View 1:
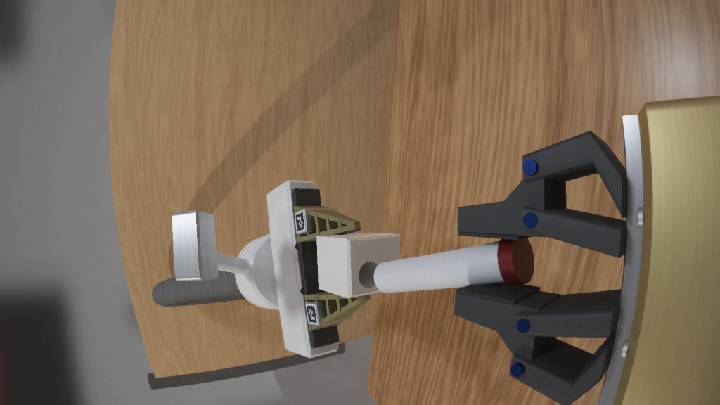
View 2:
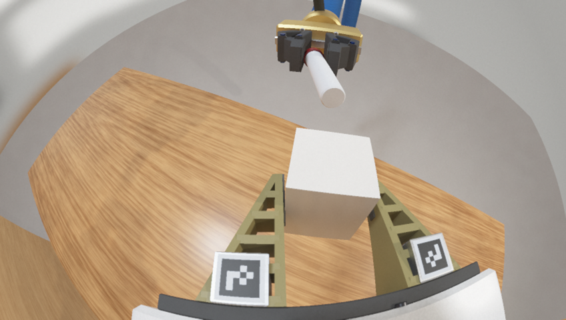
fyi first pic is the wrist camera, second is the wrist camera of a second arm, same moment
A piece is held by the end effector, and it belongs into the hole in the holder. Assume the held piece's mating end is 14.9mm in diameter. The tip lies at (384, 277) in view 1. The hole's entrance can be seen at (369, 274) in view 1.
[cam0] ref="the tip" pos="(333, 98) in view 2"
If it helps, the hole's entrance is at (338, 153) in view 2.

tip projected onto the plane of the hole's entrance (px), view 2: (335, 130)
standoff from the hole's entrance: 29.9 mm
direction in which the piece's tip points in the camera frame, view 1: [-0.60, 0.24, 0.77]
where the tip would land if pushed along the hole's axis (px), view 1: (348, 270)
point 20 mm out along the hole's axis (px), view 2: (337, 129)
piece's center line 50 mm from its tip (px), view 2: (317, 66)
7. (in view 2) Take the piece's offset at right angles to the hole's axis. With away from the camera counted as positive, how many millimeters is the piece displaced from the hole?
-15.2 mm
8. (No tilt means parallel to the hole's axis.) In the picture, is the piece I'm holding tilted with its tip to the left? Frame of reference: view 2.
No
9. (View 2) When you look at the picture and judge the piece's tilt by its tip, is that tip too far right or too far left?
The tip is too far right.
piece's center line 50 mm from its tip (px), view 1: (469, 266)
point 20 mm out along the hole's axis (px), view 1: (392, 279)
